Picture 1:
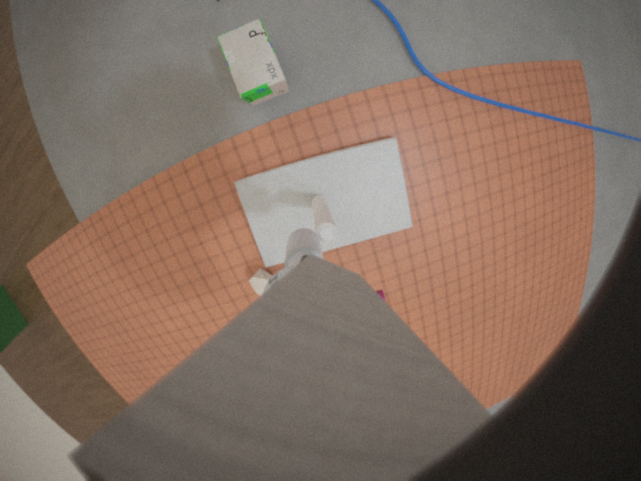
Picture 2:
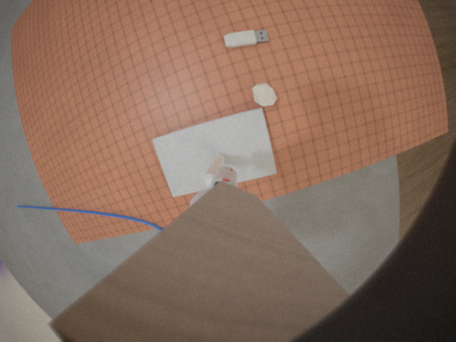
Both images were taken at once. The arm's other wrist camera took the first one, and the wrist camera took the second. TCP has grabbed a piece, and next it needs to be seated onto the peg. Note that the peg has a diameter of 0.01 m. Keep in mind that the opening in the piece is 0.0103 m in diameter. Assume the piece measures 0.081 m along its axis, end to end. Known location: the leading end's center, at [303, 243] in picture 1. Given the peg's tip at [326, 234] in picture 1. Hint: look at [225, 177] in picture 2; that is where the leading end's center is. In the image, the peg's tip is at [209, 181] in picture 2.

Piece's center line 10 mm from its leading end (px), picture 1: [303, 252]
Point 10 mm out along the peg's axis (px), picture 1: [328, 242]
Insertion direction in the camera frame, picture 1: [-0.06, -0.37, 0.93]
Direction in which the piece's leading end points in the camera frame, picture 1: [-0.06, -0.37, 0.93]
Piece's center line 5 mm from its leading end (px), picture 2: [225, 180]
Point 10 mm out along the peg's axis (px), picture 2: [207, 187]
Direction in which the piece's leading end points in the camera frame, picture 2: [0.06, -0.32, 0.95]
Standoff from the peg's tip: 1.7 mm
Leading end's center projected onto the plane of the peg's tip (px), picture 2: [225, 176]
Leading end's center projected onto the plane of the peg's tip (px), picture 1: [303, 242]

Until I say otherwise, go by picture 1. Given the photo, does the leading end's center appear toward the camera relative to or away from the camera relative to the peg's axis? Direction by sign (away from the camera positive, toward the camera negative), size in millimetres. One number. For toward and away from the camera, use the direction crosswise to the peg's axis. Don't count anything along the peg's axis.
2.6

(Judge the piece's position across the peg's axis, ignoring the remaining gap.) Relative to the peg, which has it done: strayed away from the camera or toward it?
away

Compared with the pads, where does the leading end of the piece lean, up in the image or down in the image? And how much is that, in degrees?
0°

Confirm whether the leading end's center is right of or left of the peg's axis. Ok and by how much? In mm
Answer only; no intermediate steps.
Left, 11.0 mm

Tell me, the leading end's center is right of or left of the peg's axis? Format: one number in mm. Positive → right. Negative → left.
-11.0
